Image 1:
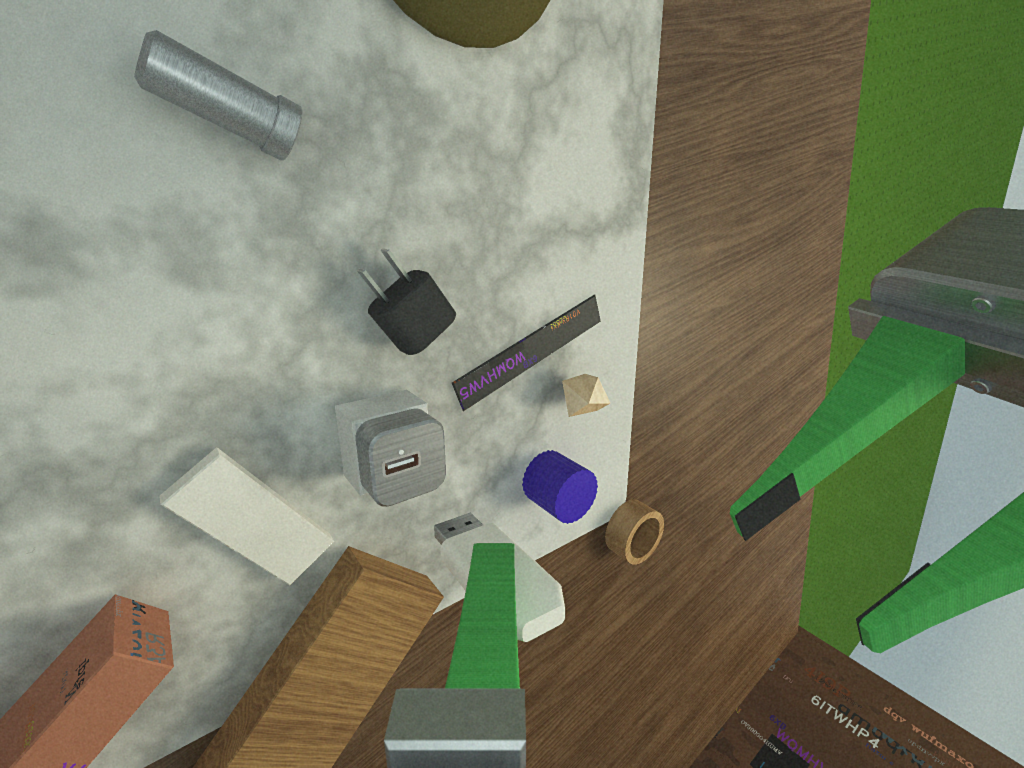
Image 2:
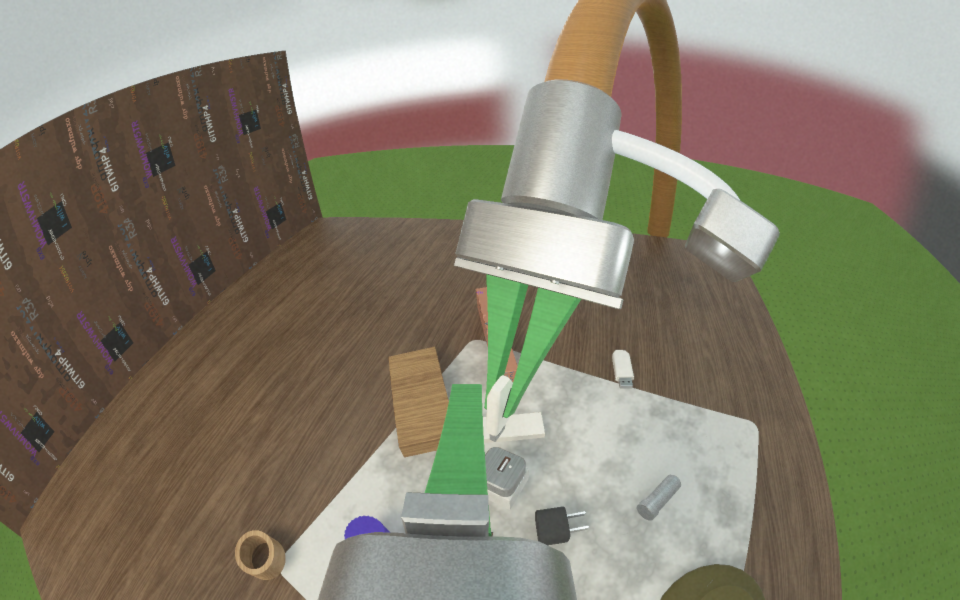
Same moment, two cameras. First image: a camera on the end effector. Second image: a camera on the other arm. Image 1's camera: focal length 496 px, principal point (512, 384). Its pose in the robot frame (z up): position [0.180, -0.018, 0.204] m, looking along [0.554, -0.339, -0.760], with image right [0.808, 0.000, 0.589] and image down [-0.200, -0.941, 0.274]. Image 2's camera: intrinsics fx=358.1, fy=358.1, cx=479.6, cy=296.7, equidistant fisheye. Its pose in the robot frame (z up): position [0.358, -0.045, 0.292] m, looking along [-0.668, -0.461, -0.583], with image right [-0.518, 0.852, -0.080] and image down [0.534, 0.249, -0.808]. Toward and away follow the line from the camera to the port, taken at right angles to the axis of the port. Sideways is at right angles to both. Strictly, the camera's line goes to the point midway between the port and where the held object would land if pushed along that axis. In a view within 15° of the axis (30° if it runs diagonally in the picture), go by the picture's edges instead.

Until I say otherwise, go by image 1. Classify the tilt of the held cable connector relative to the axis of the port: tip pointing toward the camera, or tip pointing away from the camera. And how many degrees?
Away, 5 degrees

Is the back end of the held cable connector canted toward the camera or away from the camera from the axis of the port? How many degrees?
Toward, 5 degrees

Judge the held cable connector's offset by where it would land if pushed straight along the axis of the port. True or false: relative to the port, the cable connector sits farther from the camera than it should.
True

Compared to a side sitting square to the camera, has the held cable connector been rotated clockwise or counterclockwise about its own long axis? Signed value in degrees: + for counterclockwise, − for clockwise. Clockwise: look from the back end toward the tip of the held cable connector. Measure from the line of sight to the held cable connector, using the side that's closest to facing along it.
-32
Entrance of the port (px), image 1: (402, 464)
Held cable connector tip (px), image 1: (453, 524)
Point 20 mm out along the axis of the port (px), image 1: (425, 485)
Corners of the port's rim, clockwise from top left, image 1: (384, 463), (417, 453), (418, 464), (385, 475)
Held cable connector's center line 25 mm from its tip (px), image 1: (489, 564)
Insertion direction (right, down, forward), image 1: [-0.59, -0.27, 0.76]
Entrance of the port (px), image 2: (504, 464)
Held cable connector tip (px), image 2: (497, 434)
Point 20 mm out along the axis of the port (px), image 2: (503, 451)
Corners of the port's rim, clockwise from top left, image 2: (505, 455), (511, 458), (502, 472), (496, 469)
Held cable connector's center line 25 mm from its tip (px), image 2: (498, 412)
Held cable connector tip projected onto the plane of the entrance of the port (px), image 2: (499, 461)
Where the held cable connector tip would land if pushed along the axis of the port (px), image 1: (401, 473)

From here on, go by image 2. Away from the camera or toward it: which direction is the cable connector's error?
Away from the camera.

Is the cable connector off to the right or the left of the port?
It's off to the left.

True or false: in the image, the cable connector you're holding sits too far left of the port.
True
